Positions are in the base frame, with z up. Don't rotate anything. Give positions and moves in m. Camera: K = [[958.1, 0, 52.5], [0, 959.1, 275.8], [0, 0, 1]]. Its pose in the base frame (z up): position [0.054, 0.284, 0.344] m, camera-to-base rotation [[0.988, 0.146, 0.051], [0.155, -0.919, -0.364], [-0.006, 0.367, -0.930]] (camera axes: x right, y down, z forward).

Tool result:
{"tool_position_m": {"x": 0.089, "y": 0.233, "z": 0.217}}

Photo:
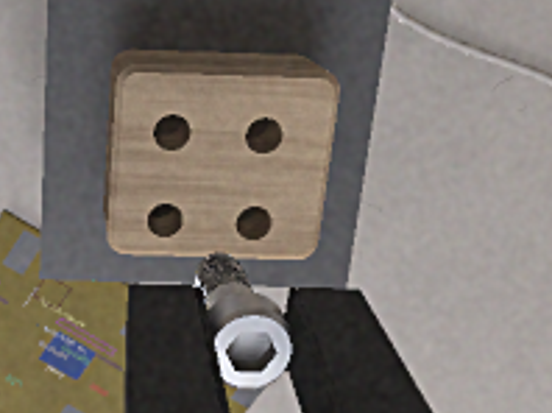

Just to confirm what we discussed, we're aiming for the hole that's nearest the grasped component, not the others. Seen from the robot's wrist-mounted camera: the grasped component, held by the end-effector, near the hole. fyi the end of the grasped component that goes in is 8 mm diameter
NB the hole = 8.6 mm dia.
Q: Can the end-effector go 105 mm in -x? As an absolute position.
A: {"x": -0.016, "y": 0.233, "z": 0.217}

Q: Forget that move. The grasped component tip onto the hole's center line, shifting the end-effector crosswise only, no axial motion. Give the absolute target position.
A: {"x": 0.088, "y": 0.240, "z": 0.217}
